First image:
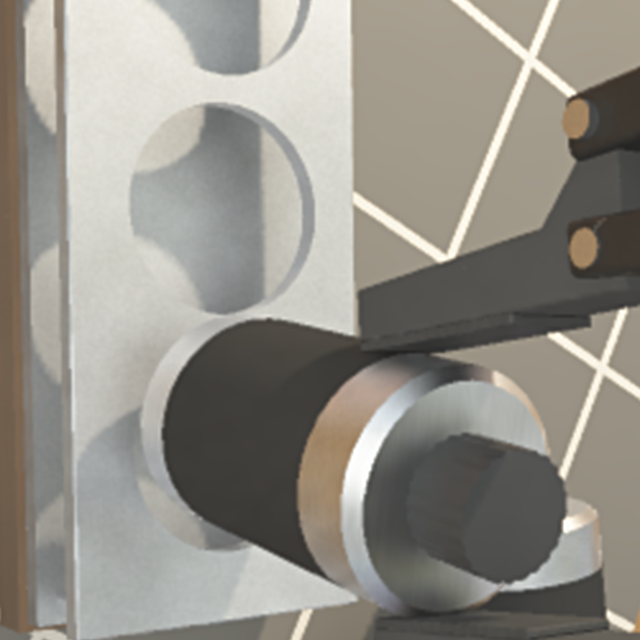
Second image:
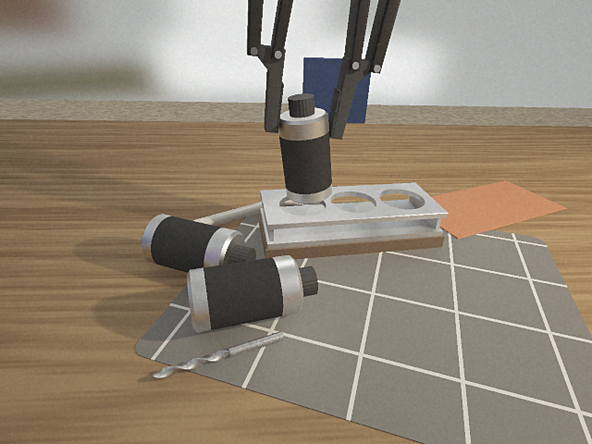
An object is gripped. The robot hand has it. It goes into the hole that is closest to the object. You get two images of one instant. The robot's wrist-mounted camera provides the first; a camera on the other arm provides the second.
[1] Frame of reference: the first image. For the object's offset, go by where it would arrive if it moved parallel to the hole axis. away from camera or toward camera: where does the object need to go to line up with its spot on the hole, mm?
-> away from camera, 4.0 mm

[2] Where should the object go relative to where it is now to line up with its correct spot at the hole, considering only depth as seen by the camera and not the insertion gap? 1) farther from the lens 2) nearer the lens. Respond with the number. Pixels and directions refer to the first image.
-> 1

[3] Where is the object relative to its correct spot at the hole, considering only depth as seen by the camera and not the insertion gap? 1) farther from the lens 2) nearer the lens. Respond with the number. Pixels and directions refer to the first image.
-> 2

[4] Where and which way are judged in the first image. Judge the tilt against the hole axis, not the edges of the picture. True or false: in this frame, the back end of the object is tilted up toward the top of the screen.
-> False

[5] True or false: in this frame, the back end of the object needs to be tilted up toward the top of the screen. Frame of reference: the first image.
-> True

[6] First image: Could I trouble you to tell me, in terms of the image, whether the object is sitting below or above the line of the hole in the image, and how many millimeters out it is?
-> Above, 5.5 mm
